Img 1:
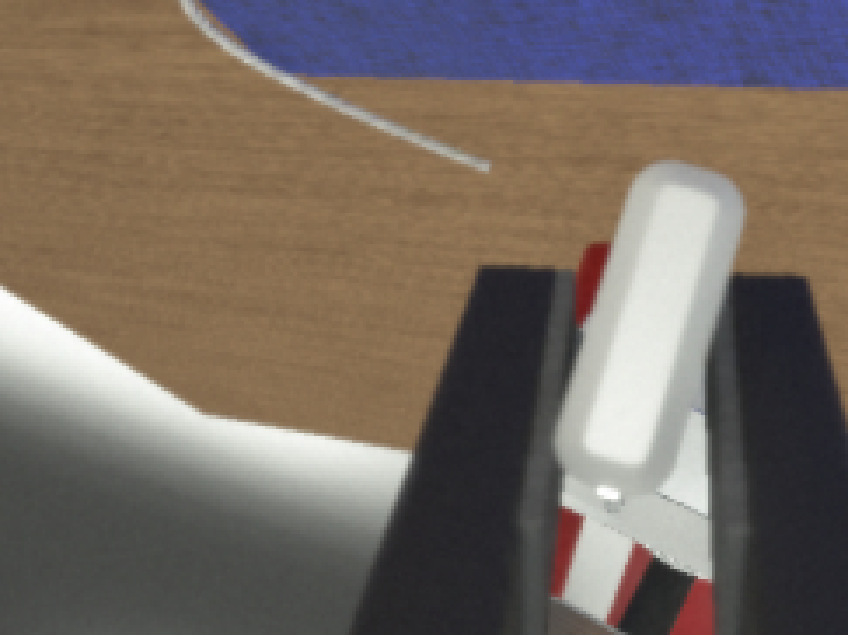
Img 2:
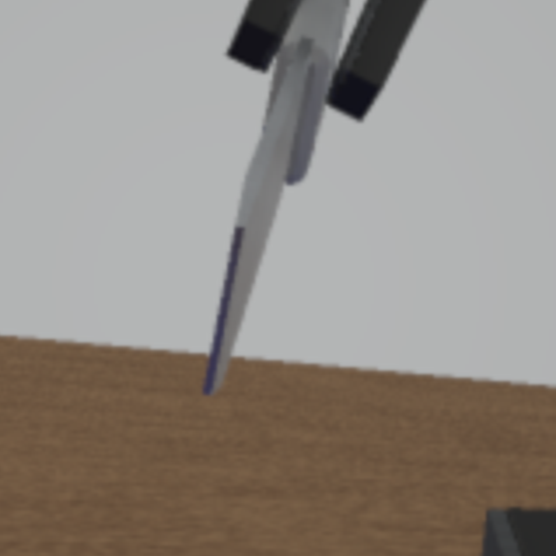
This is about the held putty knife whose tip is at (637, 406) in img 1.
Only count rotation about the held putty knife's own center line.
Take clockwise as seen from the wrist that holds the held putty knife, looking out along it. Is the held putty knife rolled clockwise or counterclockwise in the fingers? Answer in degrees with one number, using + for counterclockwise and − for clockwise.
-14.7
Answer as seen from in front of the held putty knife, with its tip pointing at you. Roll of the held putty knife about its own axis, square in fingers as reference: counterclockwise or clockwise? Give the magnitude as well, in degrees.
14.7° counterclockwise
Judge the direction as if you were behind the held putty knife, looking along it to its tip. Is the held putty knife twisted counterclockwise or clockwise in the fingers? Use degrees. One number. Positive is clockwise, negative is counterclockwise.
+14.7
